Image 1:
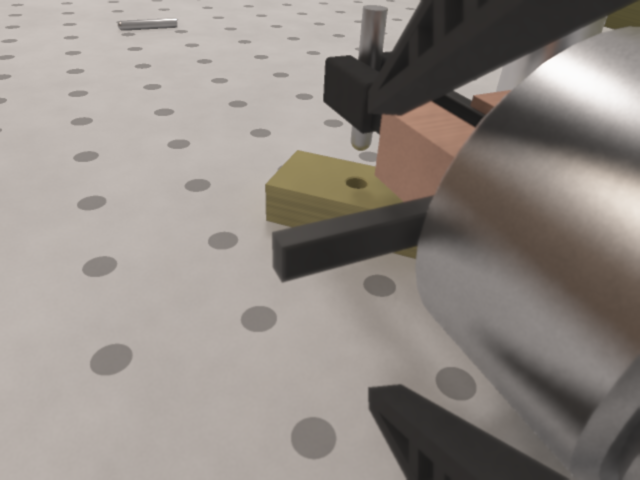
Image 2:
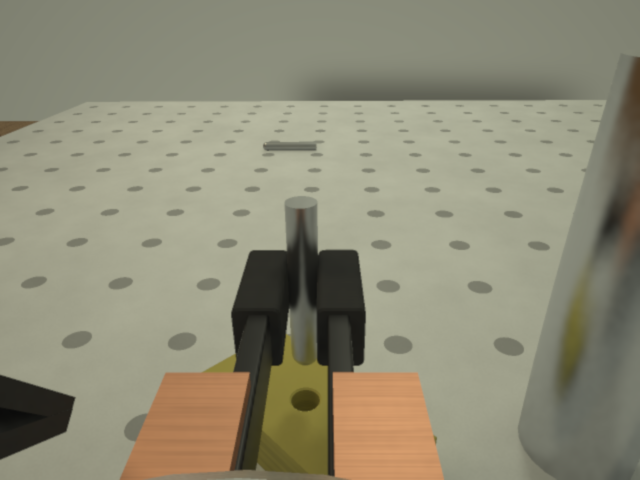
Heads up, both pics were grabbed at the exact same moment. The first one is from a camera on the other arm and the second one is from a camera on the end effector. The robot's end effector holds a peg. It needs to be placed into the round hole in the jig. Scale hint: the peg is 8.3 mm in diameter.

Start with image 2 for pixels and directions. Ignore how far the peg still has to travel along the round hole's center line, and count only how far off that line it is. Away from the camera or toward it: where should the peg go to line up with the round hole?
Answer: Toward it

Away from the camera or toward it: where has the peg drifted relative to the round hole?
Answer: Away from it
